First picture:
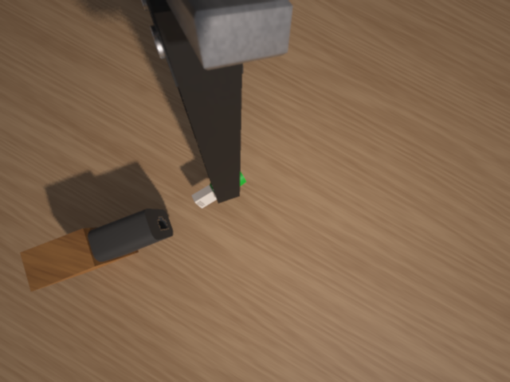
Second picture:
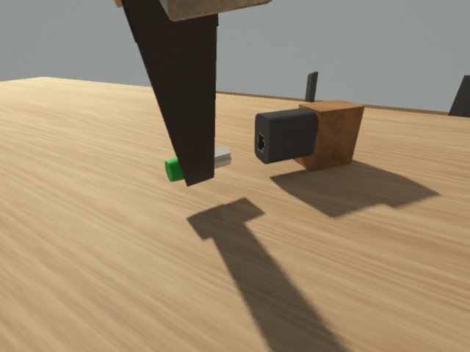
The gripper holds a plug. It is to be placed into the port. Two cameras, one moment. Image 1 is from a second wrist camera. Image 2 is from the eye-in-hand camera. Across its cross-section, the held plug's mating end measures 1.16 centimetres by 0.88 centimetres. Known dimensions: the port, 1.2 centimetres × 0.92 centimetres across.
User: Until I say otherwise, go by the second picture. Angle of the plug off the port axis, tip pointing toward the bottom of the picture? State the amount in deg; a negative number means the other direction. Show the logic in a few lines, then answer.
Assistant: Tip at [227, 155]
30 mm back along its center line: [183, 167]
If it were straight, that would be at [181, 163]
The difference has a component of 3.9 px toward the bottom of the picture
At about 1.66 px/mm, that's 3.9 / 1.66 = 2.3 mm
Its tail end leans asin(2.3 / 30) = 4° that way, so its tip points toward the top of the picture
=> -4

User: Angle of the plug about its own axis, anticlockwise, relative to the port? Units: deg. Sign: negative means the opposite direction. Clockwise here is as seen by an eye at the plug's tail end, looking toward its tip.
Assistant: -24

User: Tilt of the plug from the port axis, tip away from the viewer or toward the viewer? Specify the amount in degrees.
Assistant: 9 degrees away

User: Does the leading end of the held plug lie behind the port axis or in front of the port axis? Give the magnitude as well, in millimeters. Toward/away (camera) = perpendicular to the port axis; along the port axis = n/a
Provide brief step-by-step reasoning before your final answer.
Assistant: The second picture: tip at [227, 155], port at [260, 142]
The first picture: tip at [196, 202], port at [163, 224]
Let g be the gap along the axis, d the offset away from the second picture's camera, and s the offset downward in the second picture
s ≈ 4.7 mm
In the second picture it looks 22.4 mm out along the axis: 0.9 g + 0.43 d - 0.01 s = 22.4
In the first picture it looks -6.5 mm across the axis (down is positive): 0.95 d - 0.31 s = -6.5
Solving: g = 27.5 mm, d = -5.3 mm
=> 5.3 mm in front
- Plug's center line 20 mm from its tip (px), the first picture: [220, 188]
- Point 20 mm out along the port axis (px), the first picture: [189, 214]
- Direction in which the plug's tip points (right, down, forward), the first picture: [-0.85, 0.52, -0.07]
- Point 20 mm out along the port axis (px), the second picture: [234, 147]
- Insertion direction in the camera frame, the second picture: [0.93, -0.19, 0.31]
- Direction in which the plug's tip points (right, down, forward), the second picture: [0.85, -0.27, 0.45]
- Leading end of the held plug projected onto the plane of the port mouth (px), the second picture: [265, 148]
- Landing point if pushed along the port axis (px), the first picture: [161, 215]

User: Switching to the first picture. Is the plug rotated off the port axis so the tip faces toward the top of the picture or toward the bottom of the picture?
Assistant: Down

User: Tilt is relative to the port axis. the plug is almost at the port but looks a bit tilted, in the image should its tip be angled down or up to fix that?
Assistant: its tip should be angled up.

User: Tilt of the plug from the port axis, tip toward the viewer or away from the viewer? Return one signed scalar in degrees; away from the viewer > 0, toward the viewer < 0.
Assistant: -2
